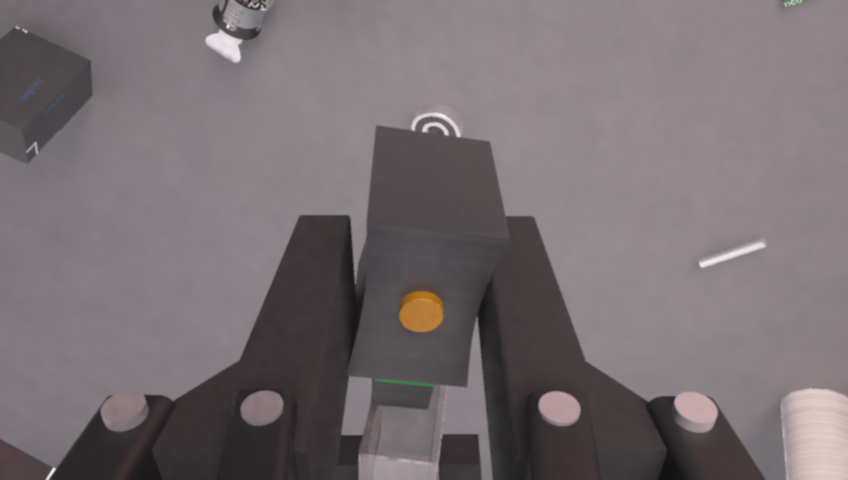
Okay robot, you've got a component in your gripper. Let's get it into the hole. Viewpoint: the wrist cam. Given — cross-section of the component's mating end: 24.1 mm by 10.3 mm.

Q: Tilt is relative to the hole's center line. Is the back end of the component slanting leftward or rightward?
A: It slants rightward.
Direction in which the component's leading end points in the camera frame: [-0.17, 0.80, 0.57]
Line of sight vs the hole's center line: 42°
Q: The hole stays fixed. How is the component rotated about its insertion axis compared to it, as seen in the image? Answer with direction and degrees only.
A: counterclockwise 8 degrees
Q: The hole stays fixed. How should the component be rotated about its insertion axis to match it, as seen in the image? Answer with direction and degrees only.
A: clockwise 8 degrees
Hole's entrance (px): (408,401)
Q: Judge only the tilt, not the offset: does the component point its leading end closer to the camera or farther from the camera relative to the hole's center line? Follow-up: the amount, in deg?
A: Farther, 1°
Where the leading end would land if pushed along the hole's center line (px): (397,400)
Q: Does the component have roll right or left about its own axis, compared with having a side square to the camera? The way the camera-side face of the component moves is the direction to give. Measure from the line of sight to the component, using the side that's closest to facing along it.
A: Right
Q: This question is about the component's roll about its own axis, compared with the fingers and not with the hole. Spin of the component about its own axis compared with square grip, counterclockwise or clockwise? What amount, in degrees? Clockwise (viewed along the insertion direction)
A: Counterclockwise, 1°
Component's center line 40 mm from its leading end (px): (434,184)
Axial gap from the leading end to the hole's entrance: 11.2 mm
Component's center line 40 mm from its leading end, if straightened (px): (409,179)
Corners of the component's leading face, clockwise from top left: (377,317), (423,323), (425,409), (371,404)
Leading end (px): (399,360)
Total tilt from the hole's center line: 6°
